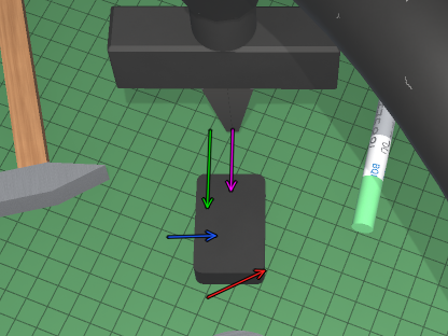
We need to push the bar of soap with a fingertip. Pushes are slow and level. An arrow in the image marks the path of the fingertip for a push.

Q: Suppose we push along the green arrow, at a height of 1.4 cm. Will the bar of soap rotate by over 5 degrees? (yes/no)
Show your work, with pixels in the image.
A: The push goes from [210, 130] to [207, 207].
In the image, it goes mostly down.
The center of mass is at [230, 228].
The push's line passes left of the center of mass.
Pushing down, left of the center of mass, turns it counterclockwise.
Answer: yes
